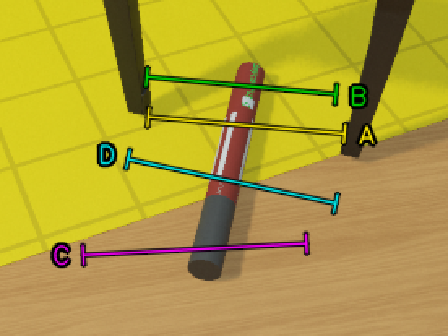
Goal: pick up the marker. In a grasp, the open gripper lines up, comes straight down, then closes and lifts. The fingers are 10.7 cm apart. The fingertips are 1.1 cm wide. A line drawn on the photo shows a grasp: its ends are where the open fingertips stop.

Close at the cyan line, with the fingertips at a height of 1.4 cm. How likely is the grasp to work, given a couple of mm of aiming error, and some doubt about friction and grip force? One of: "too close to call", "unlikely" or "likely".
unlikely
